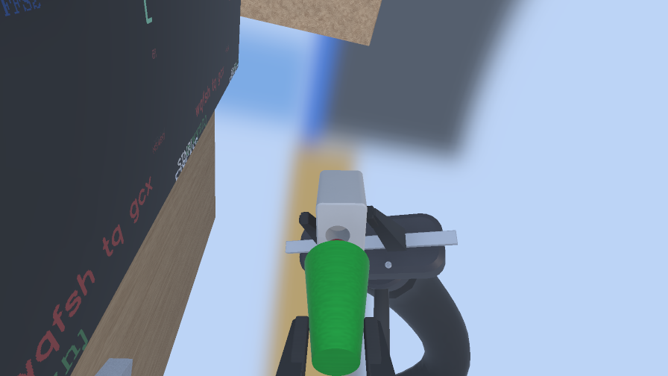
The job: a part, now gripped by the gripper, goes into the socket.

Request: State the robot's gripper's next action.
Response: It's lined up and straight, so push it straight in.
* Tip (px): (337, 248)
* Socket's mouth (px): (337, 235)
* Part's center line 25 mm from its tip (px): (336, 286)
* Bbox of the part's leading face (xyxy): [325, 238, 348, 256]
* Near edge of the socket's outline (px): (337, 225)
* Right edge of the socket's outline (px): (350, 235)
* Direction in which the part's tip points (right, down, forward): [0.02, -0.51, 0.86]

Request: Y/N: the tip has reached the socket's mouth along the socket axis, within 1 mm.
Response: No
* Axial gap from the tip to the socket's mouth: 10 mm
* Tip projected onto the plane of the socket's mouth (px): (337, 235)
